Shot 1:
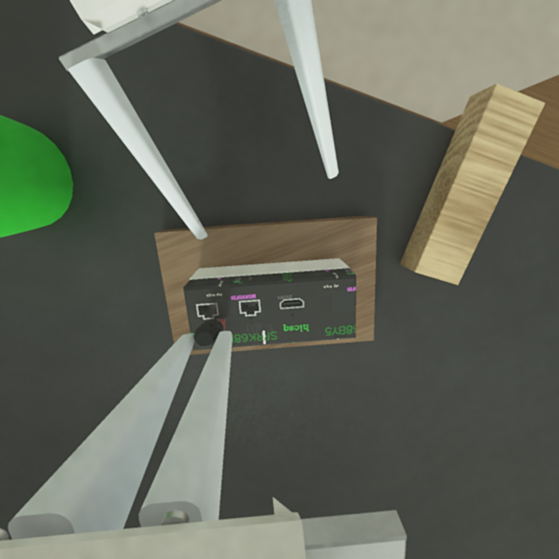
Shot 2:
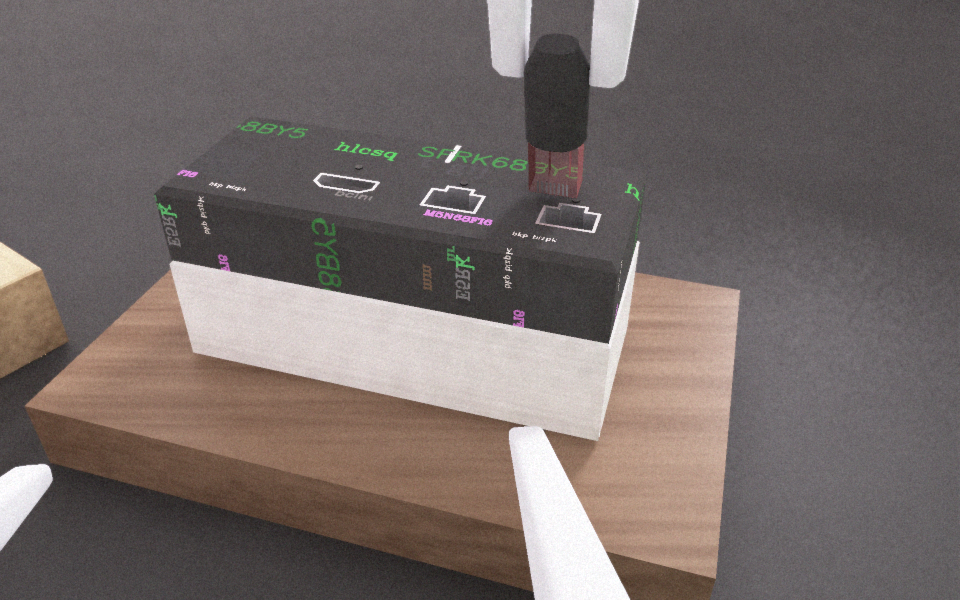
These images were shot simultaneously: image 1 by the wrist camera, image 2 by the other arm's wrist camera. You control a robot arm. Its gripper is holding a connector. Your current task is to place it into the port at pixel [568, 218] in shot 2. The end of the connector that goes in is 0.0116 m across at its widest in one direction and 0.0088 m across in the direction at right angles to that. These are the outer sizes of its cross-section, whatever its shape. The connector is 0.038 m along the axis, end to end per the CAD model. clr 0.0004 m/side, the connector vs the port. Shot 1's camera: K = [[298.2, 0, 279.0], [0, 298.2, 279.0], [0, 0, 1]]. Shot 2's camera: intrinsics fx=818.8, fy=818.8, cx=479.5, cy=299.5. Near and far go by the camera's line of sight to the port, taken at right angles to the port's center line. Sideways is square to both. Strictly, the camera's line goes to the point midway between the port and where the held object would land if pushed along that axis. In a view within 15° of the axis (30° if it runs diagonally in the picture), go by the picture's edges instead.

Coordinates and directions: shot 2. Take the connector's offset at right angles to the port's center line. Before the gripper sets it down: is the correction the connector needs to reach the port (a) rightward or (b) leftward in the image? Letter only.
a
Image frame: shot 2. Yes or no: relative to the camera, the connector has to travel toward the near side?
Yes
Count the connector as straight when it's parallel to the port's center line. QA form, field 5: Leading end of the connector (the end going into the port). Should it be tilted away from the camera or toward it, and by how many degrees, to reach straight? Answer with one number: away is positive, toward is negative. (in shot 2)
-12°
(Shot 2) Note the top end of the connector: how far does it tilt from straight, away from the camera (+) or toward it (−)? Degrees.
-12°
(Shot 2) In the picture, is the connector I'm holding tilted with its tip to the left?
No
